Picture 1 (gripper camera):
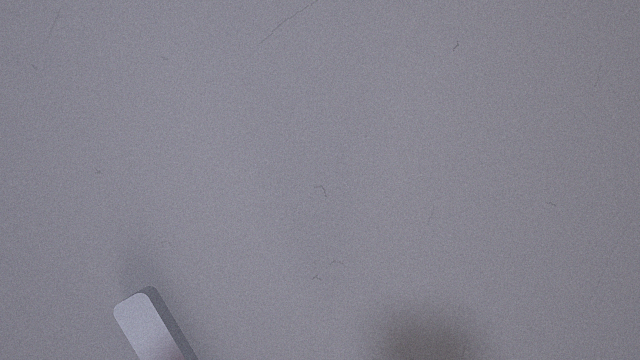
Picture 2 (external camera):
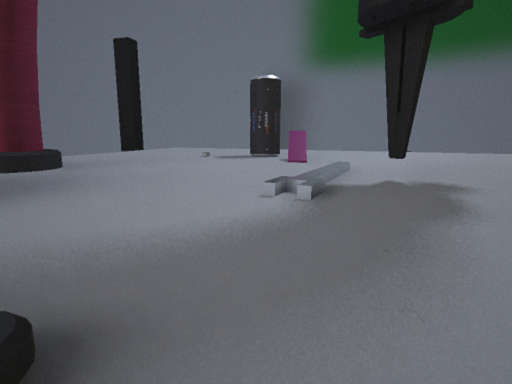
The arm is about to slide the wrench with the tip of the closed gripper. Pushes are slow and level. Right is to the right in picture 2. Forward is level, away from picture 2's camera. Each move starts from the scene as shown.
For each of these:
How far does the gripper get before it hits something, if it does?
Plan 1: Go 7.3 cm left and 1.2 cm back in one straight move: All the way
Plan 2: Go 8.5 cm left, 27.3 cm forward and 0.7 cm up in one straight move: About 20.0 cm
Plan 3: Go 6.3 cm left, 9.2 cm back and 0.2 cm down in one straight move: All the way
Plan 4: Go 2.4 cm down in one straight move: About 2.0 cm
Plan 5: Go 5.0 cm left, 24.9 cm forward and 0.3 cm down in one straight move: About 20.5 cm
